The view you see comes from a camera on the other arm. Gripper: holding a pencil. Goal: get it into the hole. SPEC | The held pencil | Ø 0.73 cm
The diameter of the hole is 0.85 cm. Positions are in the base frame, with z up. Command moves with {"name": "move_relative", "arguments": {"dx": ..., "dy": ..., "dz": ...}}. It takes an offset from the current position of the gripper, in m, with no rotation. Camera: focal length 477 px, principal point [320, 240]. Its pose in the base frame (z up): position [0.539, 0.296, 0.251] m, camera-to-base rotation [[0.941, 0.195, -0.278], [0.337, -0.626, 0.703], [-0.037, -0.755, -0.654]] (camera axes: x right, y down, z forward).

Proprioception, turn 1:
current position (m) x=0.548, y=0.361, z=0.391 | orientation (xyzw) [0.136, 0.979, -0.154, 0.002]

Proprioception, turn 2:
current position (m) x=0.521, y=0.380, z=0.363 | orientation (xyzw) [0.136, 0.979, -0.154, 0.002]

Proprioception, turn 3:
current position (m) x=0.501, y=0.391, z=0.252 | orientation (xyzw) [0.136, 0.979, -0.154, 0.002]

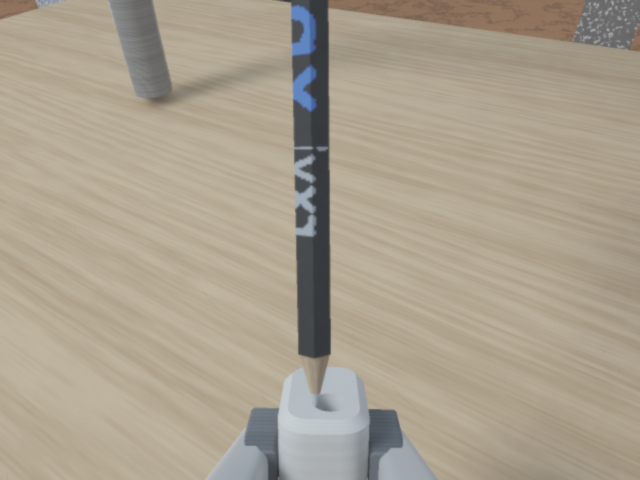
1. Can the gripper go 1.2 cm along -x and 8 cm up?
{"name": "move_relative", "arguments": {"dx": -0.012, "dy": 0.000, "dz": 0.080}}
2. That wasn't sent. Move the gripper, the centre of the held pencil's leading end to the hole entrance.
{"name": "move_relative", "arguments": {"dx": -0.002, "dy": 0.012, "dz": -0.020}}
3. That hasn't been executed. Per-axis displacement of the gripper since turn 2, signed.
x=-0.020, y=0.011, z=-0.111
